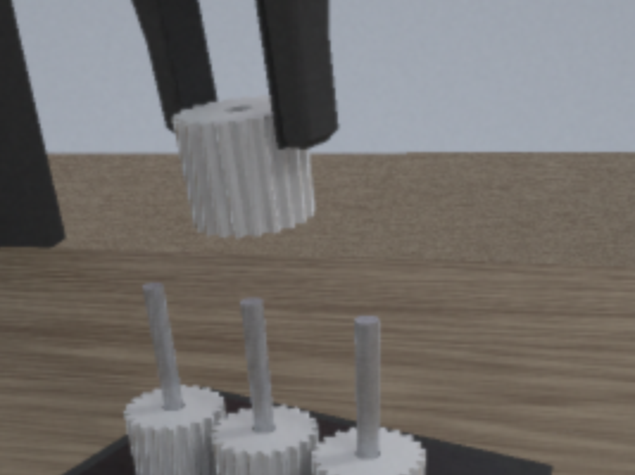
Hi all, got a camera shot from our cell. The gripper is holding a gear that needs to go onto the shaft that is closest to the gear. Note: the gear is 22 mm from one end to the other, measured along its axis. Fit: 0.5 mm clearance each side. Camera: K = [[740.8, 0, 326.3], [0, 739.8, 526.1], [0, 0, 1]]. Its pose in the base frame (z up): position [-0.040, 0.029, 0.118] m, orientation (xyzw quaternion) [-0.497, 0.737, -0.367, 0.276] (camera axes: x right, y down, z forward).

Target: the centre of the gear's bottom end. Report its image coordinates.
(254, 217)
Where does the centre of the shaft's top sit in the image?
(251, 301)
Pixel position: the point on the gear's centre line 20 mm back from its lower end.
(239, 118)
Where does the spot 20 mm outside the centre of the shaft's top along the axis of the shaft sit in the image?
(242, 210)
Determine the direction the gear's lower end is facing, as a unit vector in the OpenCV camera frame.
[0.10, 0.77, 0.63]
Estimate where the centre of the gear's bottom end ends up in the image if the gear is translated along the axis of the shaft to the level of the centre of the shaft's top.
(261, 292)
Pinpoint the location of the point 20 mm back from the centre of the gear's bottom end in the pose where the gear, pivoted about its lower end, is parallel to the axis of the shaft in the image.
(245, 116)
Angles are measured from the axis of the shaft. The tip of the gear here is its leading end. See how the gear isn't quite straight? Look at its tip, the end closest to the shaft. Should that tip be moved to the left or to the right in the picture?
Left
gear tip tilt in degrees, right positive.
4
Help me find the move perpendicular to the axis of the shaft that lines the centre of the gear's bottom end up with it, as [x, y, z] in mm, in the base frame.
[-5.1, 4.0, 0.0]
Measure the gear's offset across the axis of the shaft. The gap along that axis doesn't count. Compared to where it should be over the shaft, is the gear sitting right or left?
right
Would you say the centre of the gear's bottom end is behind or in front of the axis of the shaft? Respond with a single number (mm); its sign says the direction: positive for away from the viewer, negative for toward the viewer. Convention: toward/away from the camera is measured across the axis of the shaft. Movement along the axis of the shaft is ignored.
6.0
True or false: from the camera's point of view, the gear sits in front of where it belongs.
False
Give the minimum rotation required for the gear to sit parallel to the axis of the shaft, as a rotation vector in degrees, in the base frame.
[4, 2, 0]
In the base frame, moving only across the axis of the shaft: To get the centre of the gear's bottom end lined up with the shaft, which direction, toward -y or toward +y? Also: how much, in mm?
+y, 4.0 mm
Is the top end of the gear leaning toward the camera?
Yes
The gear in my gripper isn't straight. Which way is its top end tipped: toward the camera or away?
Toward the camera.
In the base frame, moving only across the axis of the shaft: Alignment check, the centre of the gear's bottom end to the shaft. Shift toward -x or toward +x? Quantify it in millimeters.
-x, 5.1 mm
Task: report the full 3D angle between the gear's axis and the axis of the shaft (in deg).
5 deg
